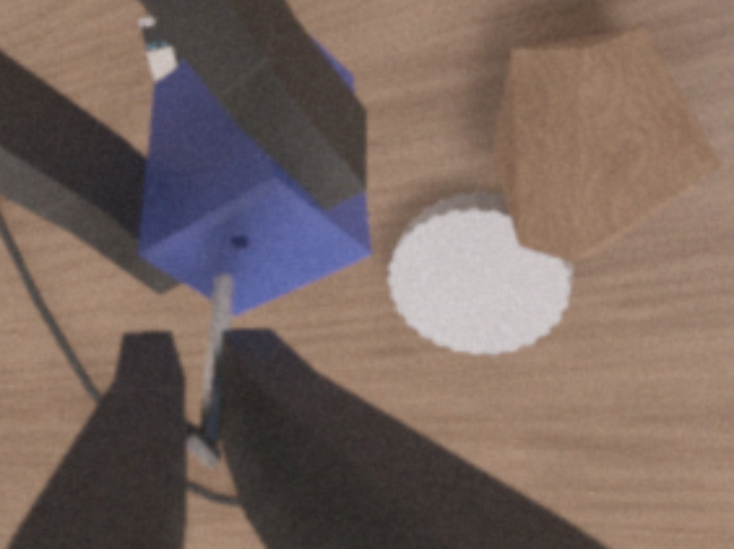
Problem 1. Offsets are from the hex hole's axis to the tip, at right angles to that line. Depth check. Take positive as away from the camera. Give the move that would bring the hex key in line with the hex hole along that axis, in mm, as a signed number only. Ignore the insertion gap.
-2.7

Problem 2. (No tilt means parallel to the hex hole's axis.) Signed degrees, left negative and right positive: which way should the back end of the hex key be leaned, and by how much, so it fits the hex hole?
+4°

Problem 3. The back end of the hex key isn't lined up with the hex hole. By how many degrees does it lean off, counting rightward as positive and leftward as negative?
-4°

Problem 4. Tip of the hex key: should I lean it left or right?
Left.

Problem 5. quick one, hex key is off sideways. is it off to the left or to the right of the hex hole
to the left

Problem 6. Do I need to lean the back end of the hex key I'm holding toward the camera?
Yes.

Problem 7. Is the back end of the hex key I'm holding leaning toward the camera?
No.
